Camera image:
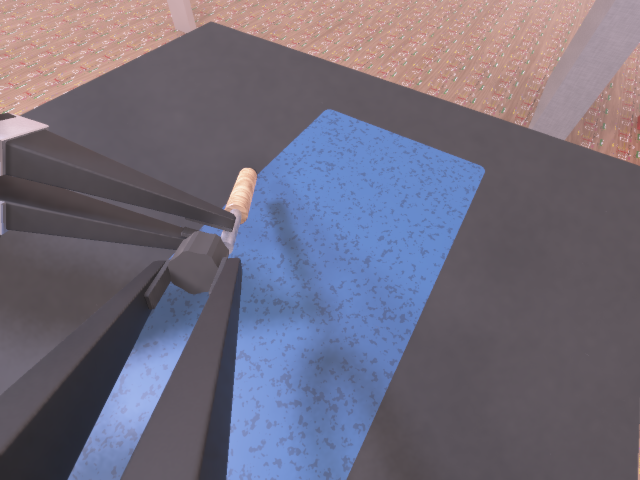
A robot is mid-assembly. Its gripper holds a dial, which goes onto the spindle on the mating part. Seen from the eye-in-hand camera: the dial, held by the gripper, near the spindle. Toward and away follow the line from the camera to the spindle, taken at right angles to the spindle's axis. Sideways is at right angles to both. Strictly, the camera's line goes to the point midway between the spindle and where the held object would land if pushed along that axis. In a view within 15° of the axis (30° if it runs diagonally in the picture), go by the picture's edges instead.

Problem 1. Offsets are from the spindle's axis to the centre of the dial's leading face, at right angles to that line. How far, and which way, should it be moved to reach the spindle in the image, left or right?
8.7 mm right
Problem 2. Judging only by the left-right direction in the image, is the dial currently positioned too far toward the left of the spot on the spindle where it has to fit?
Yes
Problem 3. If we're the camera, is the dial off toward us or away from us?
toward us
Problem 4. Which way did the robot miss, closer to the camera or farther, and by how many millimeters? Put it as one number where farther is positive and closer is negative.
-2.9 mm
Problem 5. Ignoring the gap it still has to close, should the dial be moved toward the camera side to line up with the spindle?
No
